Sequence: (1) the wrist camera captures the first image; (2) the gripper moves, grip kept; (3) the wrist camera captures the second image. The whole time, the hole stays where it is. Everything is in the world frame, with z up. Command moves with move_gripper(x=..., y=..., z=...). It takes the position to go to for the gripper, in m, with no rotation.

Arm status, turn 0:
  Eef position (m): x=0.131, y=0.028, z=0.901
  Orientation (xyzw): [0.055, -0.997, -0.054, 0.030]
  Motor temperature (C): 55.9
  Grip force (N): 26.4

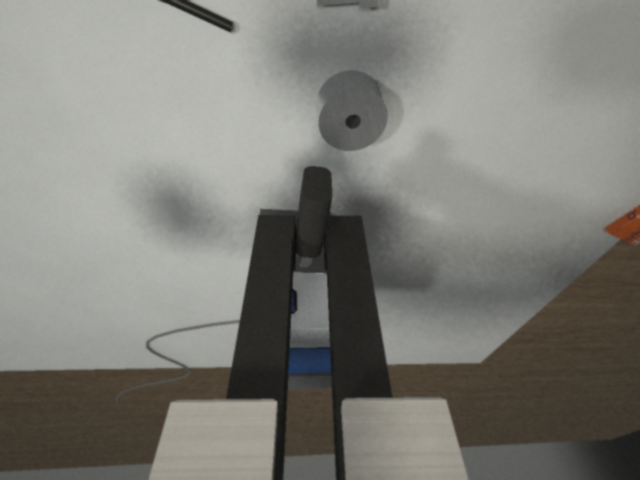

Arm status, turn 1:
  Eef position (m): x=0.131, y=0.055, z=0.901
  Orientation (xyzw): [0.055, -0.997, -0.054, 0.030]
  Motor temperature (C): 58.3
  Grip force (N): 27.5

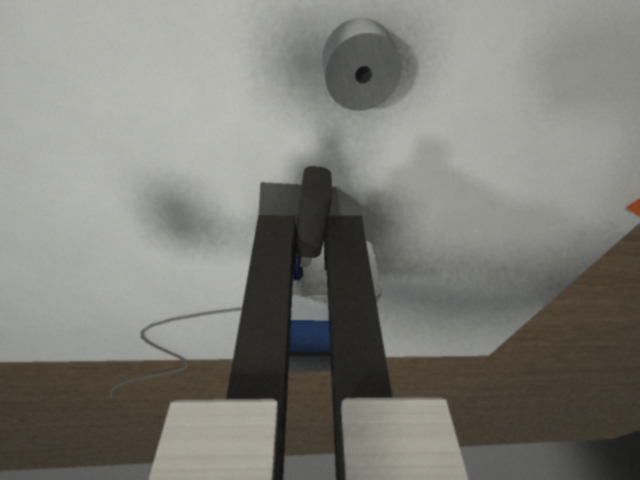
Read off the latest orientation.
[0.055, -0.997, -0.054, 0.030]
